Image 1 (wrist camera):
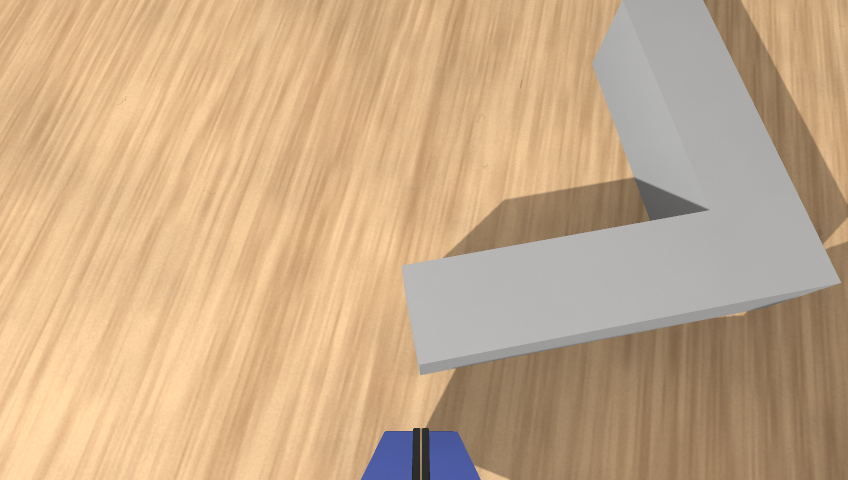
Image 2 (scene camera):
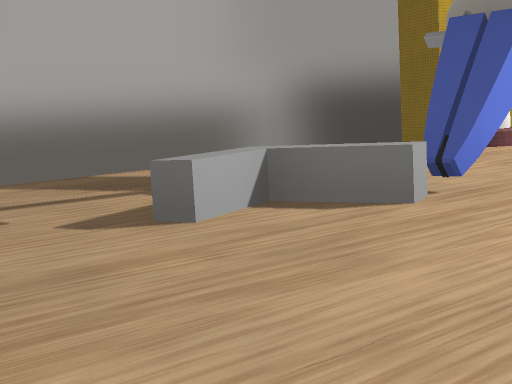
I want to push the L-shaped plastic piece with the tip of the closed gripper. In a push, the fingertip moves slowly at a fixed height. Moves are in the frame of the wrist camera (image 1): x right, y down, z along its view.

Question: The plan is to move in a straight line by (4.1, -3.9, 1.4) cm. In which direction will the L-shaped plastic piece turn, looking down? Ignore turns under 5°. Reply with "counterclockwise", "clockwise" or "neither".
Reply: clockwise

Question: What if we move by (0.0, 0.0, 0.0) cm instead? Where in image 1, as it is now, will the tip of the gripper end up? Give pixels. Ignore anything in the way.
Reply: (422, 446)
